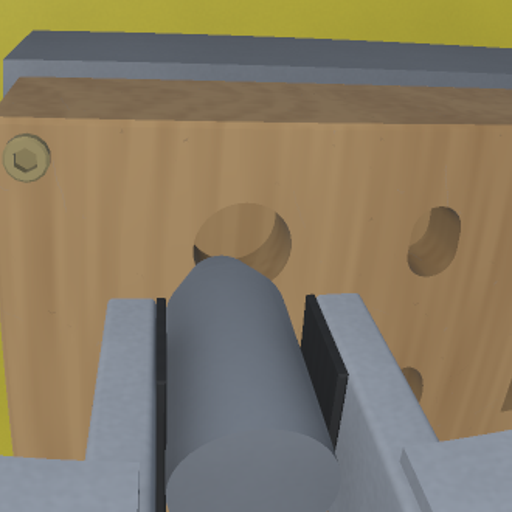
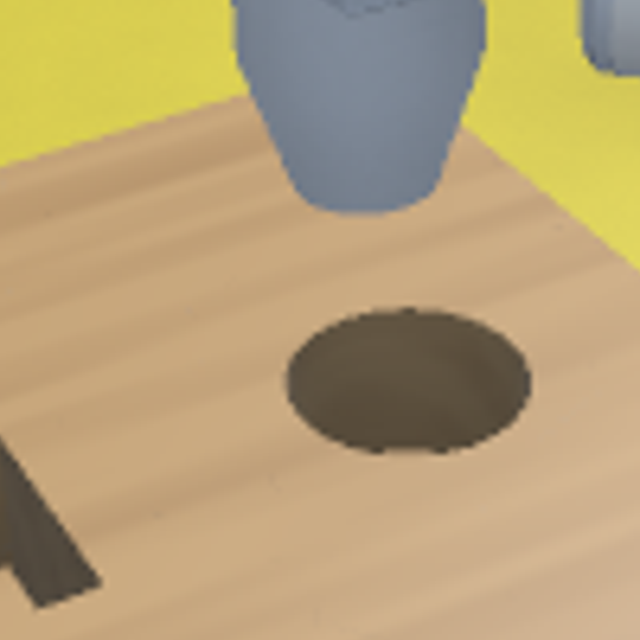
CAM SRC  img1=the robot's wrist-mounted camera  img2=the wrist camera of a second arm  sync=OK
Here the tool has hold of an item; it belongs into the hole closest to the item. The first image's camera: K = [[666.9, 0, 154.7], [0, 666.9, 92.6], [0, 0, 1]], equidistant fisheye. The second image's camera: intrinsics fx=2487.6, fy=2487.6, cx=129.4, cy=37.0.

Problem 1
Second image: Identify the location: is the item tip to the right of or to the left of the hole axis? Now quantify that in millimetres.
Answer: 2.3 mm left
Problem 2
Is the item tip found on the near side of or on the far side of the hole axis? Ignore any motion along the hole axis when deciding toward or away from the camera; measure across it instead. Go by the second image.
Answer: far side
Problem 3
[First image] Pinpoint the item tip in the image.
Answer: x=219, y=285
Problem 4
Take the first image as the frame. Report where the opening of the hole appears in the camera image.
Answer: x=242, y=249
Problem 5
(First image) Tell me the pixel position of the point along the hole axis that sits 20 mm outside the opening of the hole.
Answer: x=269, y=318
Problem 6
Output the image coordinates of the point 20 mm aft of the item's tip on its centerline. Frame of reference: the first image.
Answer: x=234, y=371
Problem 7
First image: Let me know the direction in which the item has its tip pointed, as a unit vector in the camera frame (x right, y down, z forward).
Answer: [0.01, -0.20, 0.98]
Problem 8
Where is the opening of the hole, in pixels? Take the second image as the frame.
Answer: x=407, y=379
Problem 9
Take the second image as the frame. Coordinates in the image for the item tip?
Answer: x=365, y=178
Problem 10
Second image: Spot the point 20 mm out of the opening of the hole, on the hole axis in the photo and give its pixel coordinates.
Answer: x=402, y=101
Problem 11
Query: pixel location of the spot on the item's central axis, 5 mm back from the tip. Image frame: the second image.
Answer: x=362, y=106
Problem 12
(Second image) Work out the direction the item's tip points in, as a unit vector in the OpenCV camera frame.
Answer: [0.08, 0.90, 0.43]
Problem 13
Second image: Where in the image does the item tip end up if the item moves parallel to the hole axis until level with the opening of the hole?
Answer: x=369, y=335
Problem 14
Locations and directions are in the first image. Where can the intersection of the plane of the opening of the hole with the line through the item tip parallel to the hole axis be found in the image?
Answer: x=208, y=247
